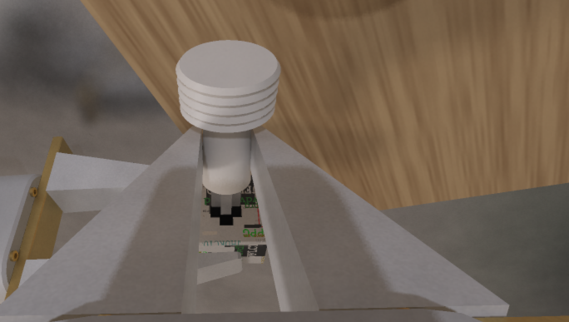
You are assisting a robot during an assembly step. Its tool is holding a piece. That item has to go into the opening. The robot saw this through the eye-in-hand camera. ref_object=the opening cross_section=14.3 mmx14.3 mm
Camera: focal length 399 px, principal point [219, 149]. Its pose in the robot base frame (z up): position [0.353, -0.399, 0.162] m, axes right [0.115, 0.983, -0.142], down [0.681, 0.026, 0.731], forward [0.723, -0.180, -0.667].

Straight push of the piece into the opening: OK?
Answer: Yes. It's lined up and straight, so push it straight in.
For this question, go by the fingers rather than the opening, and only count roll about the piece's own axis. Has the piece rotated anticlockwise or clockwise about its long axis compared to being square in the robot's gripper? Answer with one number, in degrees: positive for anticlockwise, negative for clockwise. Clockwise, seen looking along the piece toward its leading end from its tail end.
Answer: 0
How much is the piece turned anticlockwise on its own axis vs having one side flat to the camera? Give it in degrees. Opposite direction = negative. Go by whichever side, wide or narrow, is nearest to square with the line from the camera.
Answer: 3
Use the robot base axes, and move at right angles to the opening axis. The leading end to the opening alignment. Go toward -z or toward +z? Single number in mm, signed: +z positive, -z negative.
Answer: 0.2
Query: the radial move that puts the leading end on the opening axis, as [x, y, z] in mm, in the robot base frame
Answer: [0.1, 0.3, 0.2]
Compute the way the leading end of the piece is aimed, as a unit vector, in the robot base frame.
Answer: [0.99, -0.13, -0.09]
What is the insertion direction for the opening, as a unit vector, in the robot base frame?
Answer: [0.99, -0.13, -0.09]
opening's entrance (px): [226, 211]
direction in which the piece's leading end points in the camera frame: [0.00, 0.61, 0.80]
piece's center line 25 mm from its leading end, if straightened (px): [226, 170]
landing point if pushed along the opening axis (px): [225, 211]
